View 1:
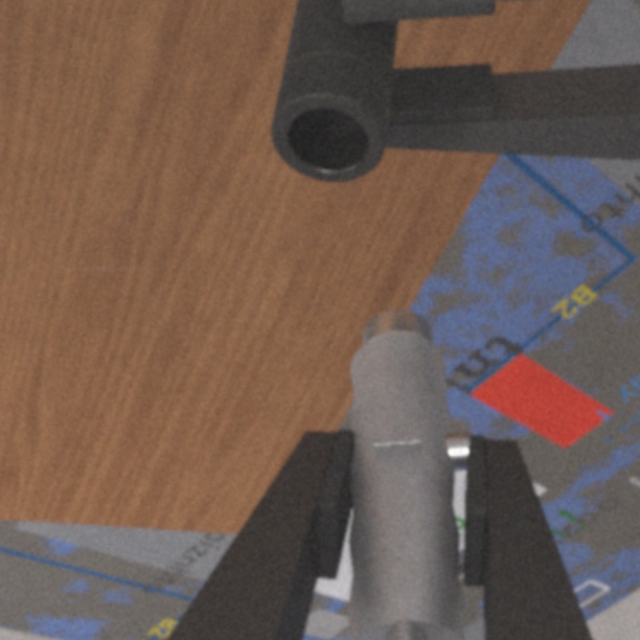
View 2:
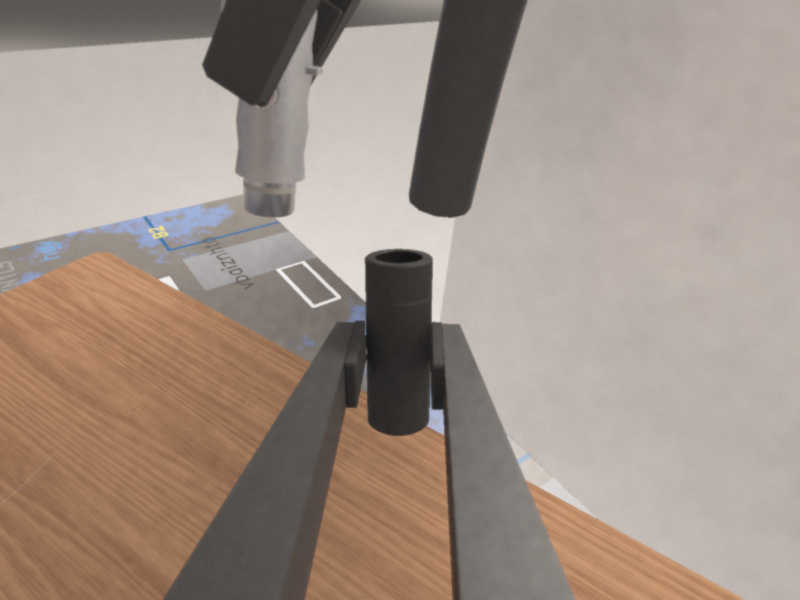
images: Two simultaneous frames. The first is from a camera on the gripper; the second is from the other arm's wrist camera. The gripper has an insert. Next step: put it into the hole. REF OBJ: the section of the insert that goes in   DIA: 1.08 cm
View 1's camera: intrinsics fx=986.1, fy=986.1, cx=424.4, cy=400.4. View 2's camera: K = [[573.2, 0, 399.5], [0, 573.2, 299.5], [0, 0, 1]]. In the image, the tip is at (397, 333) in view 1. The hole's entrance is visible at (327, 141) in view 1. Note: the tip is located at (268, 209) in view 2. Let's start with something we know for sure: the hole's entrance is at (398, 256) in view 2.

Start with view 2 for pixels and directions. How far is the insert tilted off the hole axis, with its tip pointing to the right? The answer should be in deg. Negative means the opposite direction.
-7
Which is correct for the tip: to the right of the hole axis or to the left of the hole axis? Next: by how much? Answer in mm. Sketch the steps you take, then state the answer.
Tip at (268, 209), hole at (398, 256)
Gap along the axis ≈ 12.2 mm
Pushed straight in, it lands at (272, 264)
Its miss has a component of 126.1 px to the left
Scale that way ≈ 4.47 px/mm
Offset = 126.1 / 4.47 = 28.2 mm
Answer: Left, 28.2 mm
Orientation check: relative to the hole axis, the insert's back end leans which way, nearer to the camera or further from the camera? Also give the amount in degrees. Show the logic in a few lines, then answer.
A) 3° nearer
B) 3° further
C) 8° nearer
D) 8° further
If it were straight, the insert would be seen about 80° from end-on
It's seen about 72° from end-on
Its back end leans 80 - 72 = 8° nearer to the camera, so its tip points further from the camera
Answer: C
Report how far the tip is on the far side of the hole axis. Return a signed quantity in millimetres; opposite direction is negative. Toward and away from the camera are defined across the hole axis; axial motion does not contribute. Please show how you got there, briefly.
View 2: tip at (268, 209), hole at (398, 256)
View 1: tip at (397, 333), hole at (327, 141)
Let g be the gap along the axis, d the offset away from view 2's camera, and s the offset to the right in view 2
s ≈ -28.2 mm
In view 2 it looks 9.9 mm out along the axis: 0.97 g + 0.26 d + 0.03 s = 9.9
In view 1 it looks 15.1 mm across the axis (right is positive): -0.92 d - 0.4 s = 15.1
Solving: g = 12.2 mm, d = -4.2 mm
Answer: -4.2
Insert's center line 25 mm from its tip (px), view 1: (401, 459)
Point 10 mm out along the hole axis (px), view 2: (399, 213)
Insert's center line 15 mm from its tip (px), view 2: (272, 137)
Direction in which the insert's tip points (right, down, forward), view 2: [-0.14, 0.89, 0.43]
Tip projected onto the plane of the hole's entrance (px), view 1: (402, 274)
